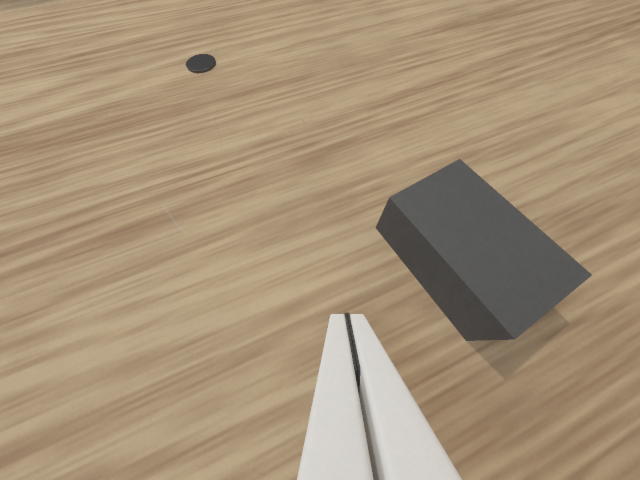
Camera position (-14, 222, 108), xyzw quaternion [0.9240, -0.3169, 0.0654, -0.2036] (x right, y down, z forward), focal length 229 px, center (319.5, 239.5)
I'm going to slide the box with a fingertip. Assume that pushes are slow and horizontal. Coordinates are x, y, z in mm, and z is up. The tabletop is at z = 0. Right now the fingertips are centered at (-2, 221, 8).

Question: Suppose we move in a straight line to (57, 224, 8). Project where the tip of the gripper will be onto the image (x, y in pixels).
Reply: (435, 241)

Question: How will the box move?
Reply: It slides, and turns clockwise by about 20° (seen from above).
